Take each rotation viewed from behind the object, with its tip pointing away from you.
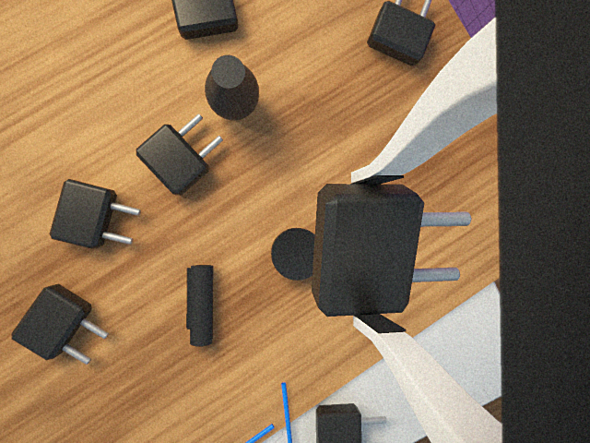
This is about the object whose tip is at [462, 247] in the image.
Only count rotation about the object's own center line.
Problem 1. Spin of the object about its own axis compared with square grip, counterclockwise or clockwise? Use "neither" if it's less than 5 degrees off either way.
clockwise
